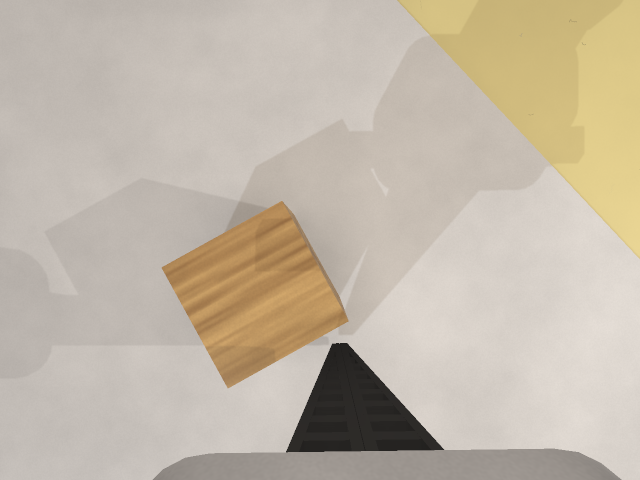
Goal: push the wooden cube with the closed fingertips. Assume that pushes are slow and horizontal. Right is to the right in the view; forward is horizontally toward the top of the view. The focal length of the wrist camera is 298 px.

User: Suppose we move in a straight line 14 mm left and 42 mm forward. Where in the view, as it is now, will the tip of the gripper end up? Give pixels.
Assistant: (313, 267)

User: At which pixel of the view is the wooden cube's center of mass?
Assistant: (267, 284)

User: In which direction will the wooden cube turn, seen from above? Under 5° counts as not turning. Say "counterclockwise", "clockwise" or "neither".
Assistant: counterclockwise

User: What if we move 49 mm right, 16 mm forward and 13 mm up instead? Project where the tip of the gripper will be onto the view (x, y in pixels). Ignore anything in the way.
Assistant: (442, 324)
